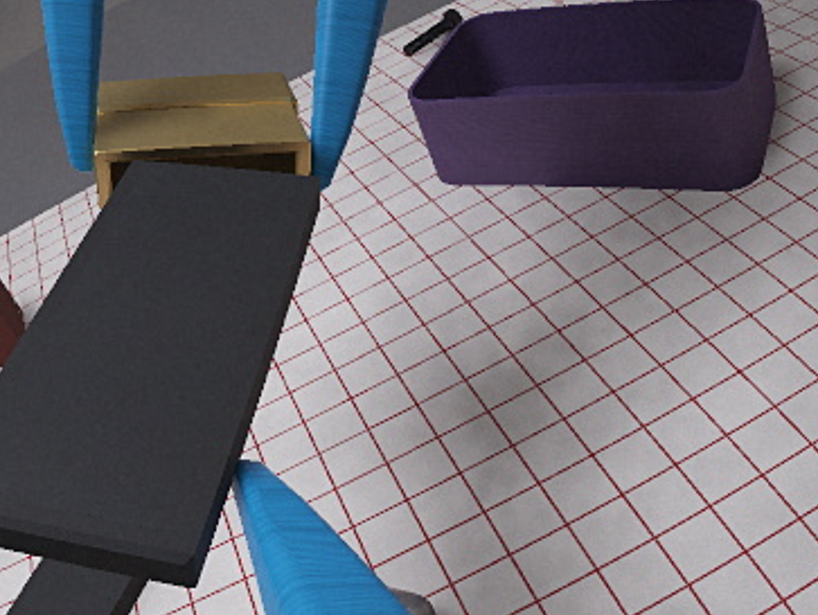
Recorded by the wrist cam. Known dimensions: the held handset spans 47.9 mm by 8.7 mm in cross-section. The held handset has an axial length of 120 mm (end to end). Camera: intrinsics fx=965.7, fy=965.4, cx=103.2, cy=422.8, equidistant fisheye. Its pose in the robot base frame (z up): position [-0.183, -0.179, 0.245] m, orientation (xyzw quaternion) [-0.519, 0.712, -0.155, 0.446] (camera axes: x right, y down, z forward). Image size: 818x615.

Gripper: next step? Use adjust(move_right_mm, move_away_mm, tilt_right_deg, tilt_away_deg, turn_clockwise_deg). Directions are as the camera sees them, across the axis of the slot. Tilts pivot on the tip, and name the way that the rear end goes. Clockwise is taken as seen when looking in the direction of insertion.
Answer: adjust(-5.4, 1.8, 20, -1, 1)
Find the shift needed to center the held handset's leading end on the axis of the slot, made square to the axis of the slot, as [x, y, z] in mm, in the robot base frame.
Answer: [0.5, 5.7, -0.5]
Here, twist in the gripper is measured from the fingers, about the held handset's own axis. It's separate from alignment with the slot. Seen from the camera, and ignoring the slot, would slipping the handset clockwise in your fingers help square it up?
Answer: Yes
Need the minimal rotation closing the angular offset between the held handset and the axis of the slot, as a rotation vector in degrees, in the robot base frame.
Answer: [0, -3, 20]
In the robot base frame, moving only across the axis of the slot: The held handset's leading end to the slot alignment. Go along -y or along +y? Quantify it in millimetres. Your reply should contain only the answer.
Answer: 6 mm +y
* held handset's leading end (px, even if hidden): (226, 179)
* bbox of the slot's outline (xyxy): [109, 153, 296, 197]
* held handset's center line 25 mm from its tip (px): (201, 233)
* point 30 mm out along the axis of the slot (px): (215, 228)
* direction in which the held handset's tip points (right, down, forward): [0.33, -0.68, 0.65]
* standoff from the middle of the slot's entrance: 9 mm
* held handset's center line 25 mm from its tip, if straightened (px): (238, 226)
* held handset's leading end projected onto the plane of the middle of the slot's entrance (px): (223, 164)
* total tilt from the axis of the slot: 20°
